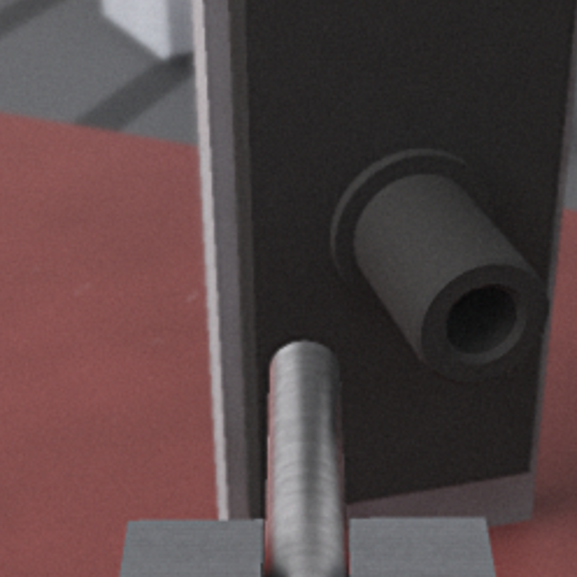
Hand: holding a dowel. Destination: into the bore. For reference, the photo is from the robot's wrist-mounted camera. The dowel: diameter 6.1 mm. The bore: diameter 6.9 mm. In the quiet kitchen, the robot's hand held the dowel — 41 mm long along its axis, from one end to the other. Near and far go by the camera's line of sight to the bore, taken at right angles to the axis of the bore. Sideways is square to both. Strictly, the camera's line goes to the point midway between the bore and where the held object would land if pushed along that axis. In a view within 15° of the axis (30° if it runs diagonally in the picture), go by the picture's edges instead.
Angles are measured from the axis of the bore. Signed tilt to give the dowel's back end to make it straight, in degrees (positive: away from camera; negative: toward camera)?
+8°
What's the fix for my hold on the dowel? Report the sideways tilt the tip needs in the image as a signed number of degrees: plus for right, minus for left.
-13°
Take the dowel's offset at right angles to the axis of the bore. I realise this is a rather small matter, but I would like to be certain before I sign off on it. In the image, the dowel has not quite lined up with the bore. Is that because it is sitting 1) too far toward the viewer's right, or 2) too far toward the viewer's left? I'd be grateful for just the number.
2
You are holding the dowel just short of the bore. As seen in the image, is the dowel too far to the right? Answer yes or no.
No
